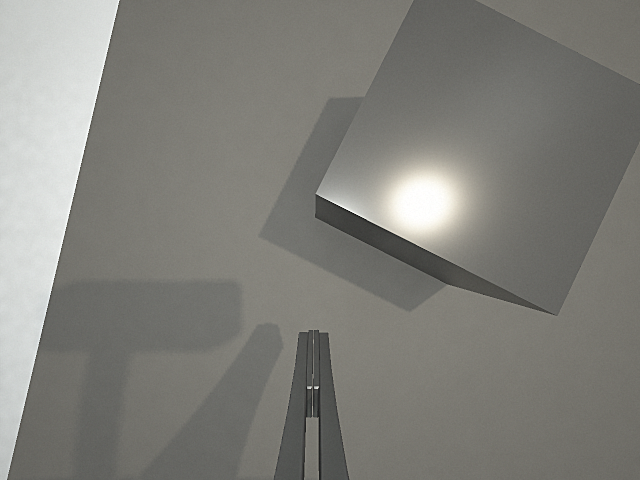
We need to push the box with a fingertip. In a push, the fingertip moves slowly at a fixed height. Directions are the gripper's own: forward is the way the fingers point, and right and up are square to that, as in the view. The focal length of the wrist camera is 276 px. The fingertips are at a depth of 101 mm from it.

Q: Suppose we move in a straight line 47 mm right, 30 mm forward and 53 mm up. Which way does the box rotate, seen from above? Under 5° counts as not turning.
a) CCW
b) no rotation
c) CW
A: b

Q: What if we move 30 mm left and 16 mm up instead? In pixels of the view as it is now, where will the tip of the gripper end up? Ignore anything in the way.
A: [223, 311]

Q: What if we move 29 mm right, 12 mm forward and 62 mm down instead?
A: [368, 410]
